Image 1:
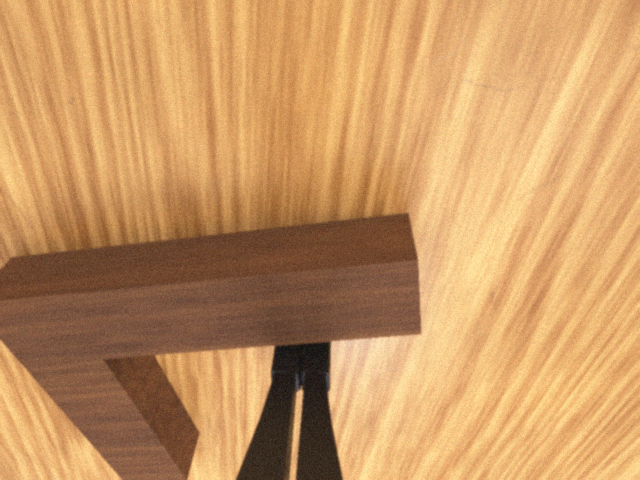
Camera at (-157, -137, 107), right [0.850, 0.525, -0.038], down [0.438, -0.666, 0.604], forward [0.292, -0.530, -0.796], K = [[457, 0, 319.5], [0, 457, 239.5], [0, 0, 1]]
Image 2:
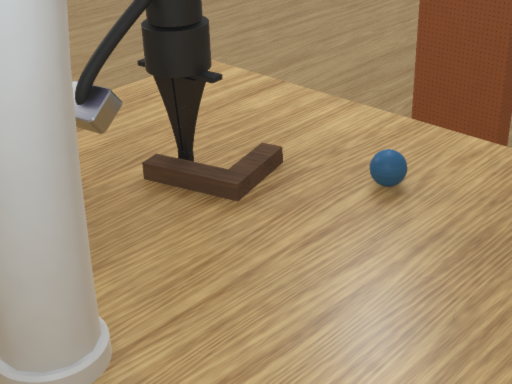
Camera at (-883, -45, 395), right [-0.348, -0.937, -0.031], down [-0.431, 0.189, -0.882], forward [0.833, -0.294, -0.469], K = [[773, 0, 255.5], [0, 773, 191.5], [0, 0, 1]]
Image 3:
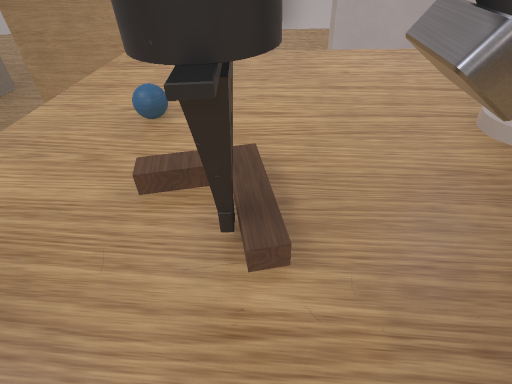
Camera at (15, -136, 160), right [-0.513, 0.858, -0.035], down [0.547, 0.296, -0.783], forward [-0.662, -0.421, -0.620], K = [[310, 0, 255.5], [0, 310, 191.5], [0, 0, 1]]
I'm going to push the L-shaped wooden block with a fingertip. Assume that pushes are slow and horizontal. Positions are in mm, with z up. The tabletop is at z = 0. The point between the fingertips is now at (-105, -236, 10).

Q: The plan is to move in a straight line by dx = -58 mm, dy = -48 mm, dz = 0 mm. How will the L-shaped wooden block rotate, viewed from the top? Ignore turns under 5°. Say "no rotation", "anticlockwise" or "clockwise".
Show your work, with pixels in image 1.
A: The push goes from (304, 335) to (85, 349).
In image 1, it goes mostly left.
The center of mass is at (169, 343).
The push's line passes through the center of mass.
Pushing left, through the center of mass, slides it with almost no turn.
Answer: no rotation

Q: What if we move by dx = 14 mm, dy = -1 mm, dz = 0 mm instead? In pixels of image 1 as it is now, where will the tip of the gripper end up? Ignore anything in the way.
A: (341, 352)

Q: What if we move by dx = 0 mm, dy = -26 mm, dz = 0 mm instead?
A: (267, 376)
